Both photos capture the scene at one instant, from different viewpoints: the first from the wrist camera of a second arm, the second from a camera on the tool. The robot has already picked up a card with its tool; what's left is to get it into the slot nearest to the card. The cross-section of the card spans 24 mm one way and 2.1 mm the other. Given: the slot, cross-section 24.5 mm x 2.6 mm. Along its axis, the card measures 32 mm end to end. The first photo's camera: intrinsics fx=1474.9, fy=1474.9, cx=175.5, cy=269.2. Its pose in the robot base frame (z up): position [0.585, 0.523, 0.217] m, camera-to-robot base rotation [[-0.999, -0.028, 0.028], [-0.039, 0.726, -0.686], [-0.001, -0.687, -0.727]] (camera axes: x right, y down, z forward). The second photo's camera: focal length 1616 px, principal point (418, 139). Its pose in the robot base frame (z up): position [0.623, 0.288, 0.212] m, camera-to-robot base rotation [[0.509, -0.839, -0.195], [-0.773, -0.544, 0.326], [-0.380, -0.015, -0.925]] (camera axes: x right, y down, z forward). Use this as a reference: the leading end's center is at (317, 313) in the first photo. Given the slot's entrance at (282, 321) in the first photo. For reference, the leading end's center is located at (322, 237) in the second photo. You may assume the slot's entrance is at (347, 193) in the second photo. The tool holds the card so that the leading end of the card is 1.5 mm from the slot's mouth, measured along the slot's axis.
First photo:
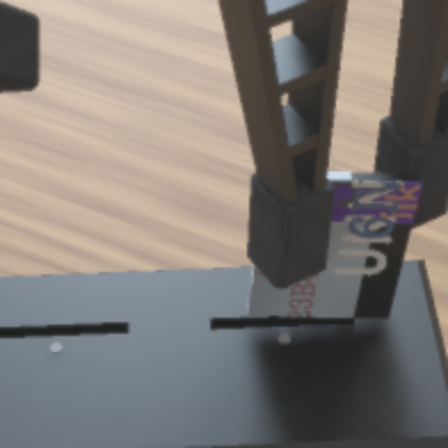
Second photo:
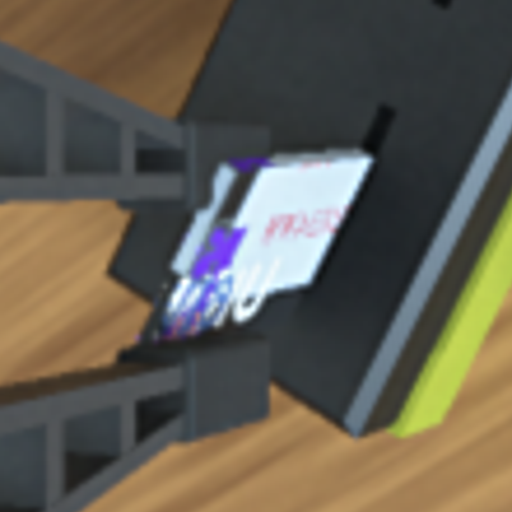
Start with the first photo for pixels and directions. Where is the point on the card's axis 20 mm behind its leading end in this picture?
(334, 230)
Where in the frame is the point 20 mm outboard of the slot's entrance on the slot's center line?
(288, 238)
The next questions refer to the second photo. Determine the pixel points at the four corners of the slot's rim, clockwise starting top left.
(381, 101), (398, 111), (314, 284), (297, 274)
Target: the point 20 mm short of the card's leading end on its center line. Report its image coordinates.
(240, 253)
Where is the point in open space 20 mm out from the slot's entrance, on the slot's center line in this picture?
(272, 196)
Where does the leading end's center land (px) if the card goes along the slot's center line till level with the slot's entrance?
(327, 236)
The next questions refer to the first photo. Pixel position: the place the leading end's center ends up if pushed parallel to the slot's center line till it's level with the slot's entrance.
(317, 319)
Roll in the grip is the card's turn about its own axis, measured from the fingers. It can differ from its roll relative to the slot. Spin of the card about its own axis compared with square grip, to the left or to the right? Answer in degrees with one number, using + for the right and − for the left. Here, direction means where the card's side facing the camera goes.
-31
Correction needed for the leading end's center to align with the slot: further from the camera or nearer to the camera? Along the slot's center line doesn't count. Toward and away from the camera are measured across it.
nearer
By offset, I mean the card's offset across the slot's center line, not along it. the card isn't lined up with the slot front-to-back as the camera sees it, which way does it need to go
forward, toward the camera
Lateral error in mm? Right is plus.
5.9 mm
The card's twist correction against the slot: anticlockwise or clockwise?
The twist correction is anticlockwise.
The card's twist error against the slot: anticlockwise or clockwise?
The twist error is clockwise.
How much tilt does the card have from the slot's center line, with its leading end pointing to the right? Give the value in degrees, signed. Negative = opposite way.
-4
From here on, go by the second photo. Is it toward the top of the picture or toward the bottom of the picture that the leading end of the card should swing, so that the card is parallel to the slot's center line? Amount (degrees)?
3° down
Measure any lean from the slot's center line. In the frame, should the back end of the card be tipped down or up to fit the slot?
up
